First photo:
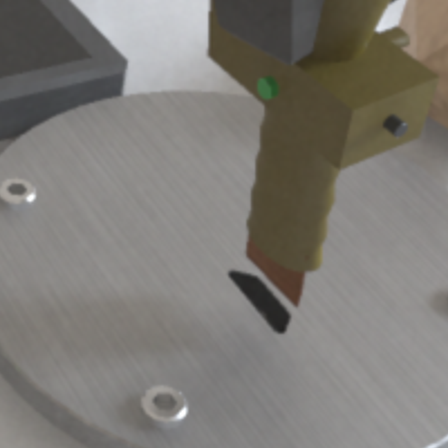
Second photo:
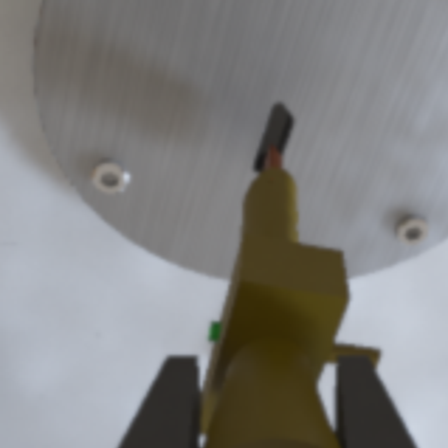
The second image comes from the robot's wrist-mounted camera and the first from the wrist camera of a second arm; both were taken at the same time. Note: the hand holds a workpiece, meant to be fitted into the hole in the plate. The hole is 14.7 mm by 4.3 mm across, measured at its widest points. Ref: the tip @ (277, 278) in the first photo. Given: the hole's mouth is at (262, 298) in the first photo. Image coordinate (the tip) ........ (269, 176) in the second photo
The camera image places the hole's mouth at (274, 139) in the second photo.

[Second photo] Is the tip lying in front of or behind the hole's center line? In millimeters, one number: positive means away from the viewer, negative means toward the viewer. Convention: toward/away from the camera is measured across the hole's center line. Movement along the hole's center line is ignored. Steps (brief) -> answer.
The second photo: tip at (269, 176), hole at (274, 139)
The first photo: tip at (277, 278), hole at (262, 298)
Let g be the gap along the axis, d the offset away from the second photo's camera, and s the offset to the right in the second photo
s ≈ -1.7 mm
In the second photo it looks 5.9 mm out along the axis: 0.56 g + 0.83 d + 0.01 s = 5.9
In the first photo it looks 3.6 mm out along the axis: 0.73 g - 0.27 d + 0.63 s = 3.6
Solving: g = 7.2 mm, d = 2.3 mm
Answer: +2.3
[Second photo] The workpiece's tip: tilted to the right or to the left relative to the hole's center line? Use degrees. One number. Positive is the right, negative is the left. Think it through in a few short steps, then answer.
Tip at (269, 176)
50 mm back along its center line: (268, 402)
If it were straight, that would be at (300, 410)
The difference has a component of 30.4 px to the left
At about 8.06 px/mm, that's 30.4 / 8.06 = 3.8 mm
Its tail end leans asin(3.8 / 50) = 4° that way, so its tip points to the right
Answer: +4
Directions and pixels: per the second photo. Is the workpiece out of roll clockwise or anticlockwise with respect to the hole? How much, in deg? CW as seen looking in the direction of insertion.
3° anticlockwise
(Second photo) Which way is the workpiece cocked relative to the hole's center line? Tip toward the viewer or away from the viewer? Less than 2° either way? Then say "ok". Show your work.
Tip at (269, 176)
50 mm back along its center line: (268, 402)
If it were straight, that would be at (300, 410)
The difference has a component of 11.3 px toward the viewer
At about 4.98 px/mm, that's 11.3 / 4.98 = 2.3 mm
Its tail end leans asin(2.3 / 50) = 3° that way, so its tip points away from the viewer
Answer: Away
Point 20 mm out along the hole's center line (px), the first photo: (288, 203)
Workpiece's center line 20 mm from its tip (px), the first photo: (294, 180)
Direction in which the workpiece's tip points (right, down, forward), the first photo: [0.01, 0.75, 0.66]
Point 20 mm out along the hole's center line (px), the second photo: (285, 211)
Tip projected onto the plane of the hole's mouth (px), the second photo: (266, 151)
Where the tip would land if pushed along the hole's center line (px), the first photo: (268, 311)
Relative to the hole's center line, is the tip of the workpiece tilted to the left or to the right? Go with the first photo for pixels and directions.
Right
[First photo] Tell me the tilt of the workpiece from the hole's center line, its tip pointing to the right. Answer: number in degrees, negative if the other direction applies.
+4
